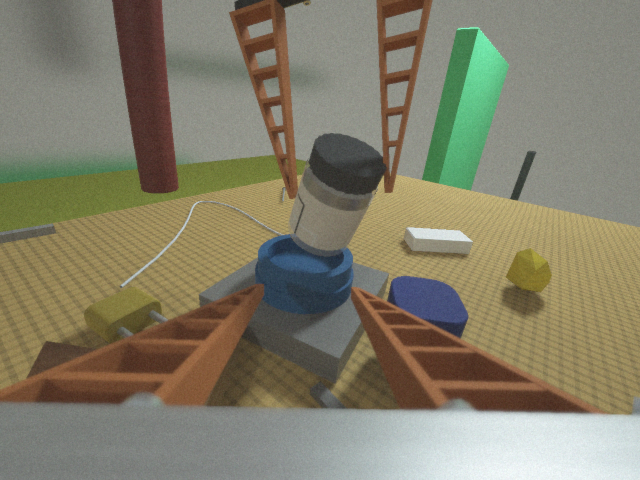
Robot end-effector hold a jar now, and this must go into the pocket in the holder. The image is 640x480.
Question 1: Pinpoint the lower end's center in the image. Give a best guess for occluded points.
(318, 233)

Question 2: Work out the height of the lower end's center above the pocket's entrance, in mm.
14.3 mm

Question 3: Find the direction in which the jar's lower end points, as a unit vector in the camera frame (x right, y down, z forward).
[-0.29, 0.67, 0.68]

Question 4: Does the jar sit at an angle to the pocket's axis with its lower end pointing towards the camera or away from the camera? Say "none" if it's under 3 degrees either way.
Away

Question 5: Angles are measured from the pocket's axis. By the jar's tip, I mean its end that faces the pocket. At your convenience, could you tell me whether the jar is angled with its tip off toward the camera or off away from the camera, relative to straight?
Away

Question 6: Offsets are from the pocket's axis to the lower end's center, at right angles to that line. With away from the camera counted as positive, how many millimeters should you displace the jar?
-4.0 mm

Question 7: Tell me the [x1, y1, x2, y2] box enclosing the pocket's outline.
[267, 236, 344, 273]

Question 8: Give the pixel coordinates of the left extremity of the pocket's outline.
(267, 249)

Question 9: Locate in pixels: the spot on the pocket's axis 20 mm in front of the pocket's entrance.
(307, 227)

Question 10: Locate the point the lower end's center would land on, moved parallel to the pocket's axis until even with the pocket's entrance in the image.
(316, 251)

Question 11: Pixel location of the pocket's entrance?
(306, 253)

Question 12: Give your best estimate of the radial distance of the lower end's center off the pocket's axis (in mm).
8.6 mm
